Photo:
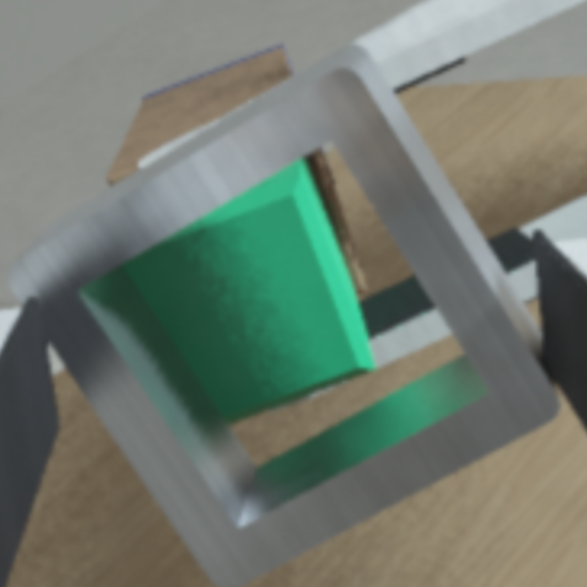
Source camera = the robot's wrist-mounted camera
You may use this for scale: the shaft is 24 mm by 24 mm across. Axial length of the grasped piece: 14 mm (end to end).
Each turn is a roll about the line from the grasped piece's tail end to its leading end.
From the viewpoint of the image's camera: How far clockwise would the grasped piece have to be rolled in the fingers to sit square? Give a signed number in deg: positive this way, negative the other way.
+26
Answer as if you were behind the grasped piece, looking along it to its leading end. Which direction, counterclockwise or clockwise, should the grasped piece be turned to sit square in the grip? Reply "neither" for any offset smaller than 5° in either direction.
clockwise
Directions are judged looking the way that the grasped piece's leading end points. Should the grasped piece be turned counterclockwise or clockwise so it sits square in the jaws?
clockwise
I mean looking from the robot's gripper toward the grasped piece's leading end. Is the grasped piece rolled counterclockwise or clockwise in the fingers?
counterclockwise
